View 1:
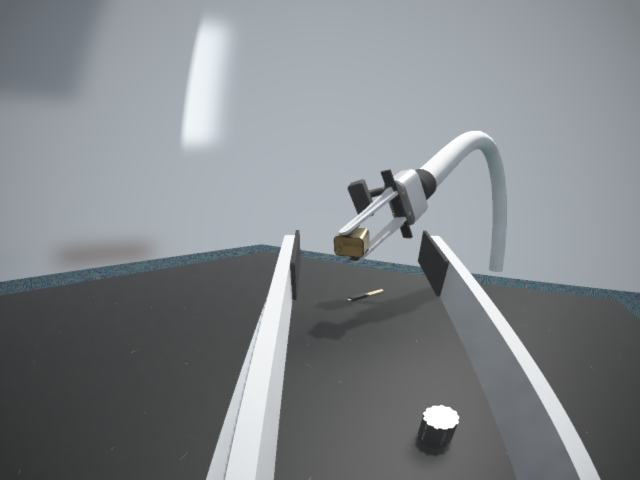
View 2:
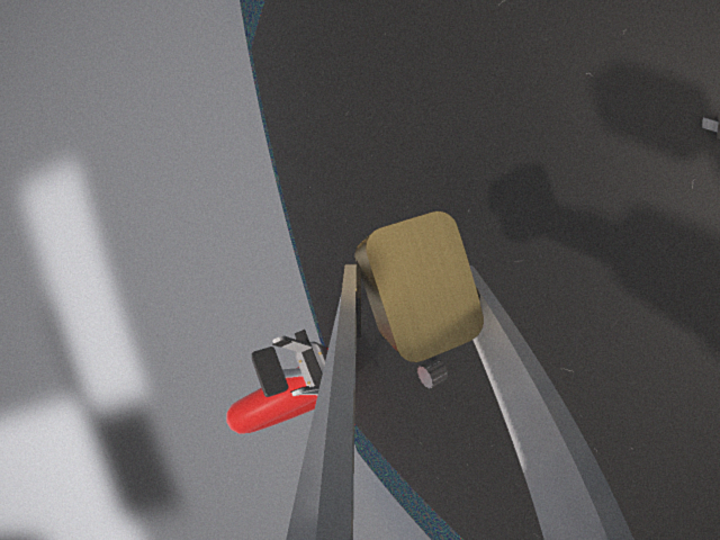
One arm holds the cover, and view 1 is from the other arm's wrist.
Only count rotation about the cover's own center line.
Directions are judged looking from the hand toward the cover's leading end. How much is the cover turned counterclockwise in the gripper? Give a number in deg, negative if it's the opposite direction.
18
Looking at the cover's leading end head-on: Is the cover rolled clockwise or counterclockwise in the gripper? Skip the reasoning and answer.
clockwise
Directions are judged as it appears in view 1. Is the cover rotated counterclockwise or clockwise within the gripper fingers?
clockwise
